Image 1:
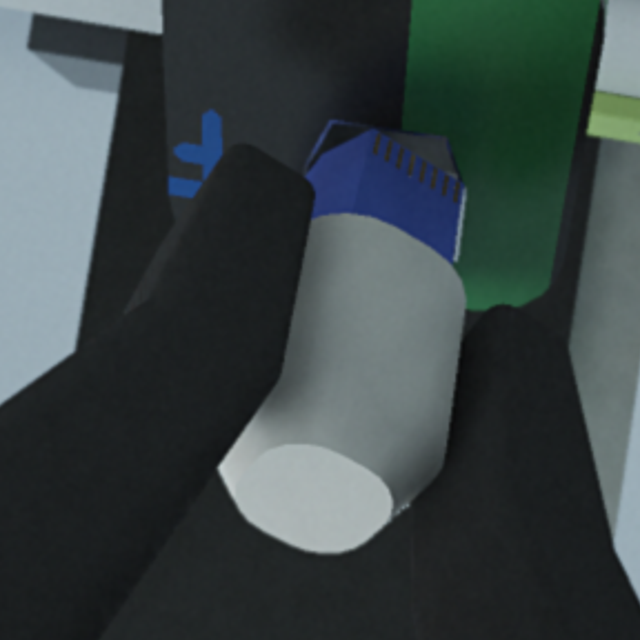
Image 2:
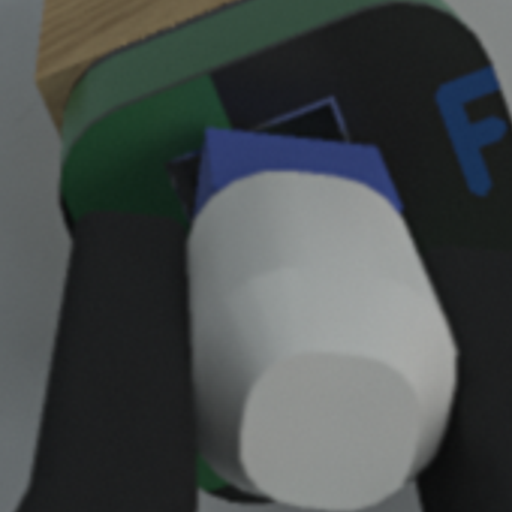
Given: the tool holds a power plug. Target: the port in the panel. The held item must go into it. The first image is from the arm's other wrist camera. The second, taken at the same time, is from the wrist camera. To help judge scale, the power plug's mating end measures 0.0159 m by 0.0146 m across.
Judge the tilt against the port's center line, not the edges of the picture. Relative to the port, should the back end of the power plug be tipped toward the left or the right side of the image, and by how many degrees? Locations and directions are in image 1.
Toward the left side, 2.0 degrees
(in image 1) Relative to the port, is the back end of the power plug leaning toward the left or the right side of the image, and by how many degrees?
Toward the right side, 2.0 degrees
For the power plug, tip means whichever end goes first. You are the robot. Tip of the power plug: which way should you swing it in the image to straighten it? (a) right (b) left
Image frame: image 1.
a
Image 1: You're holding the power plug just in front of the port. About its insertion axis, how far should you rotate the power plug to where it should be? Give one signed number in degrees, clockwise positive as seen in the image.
-29.1°
